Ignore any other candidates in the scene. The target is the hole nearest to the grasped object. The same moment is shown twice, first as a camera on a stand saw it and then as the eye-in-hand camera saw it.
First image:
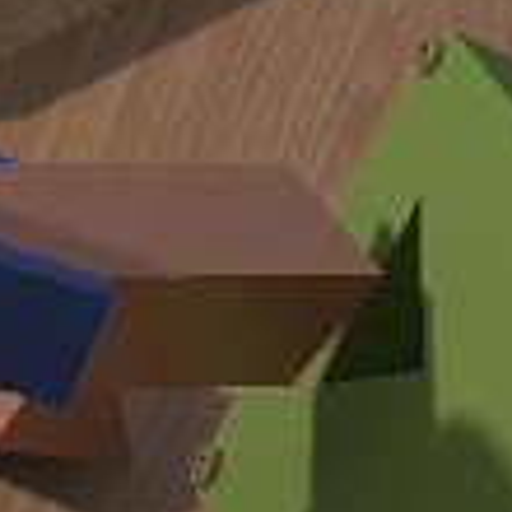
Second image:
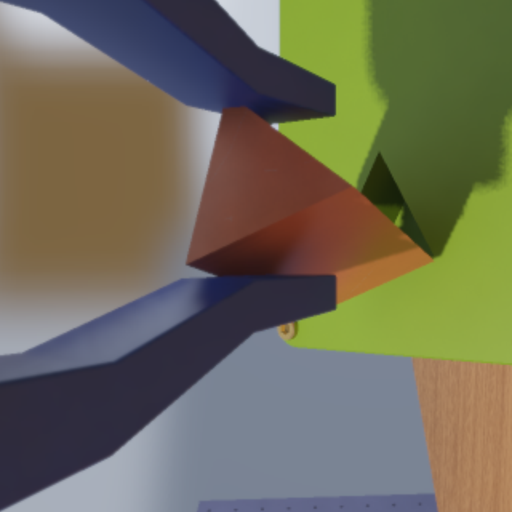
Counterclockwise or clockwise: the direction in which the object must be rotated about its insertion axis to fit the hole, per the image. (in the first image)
clockwise
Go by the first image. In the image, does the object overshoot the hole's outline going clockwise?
No.
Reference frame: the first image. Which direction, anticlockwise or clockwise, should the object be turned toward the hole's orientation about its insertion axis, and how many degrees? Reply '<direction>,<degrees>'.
clockwise,25.5
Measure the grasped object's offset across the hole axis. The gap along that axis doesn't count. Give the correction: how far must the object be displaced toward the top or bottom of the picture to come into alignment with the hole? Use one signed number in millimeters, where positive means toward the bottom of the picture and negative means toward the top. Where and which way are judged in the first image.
+1.7 mm
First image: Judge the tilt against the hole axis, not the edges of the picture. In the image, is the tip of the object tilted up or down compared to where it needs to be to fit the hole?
up
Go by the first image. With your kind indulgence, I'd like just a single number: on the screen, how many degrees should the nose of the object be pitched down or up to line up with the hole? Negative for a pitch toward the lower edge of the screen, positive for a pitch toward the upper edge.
-20.5°
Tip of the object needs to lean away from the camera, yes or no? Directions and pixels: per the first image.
No
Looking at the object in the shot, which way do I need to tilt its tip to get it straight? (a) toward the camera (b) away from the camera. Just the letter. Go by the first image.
a
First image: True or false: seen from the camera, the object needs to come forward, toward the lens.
True
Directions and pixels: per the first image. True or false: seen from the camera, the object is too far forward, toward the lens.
False
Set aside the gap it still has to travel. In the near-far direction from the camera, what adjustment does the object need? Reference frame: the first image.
Move it nearer the camera.
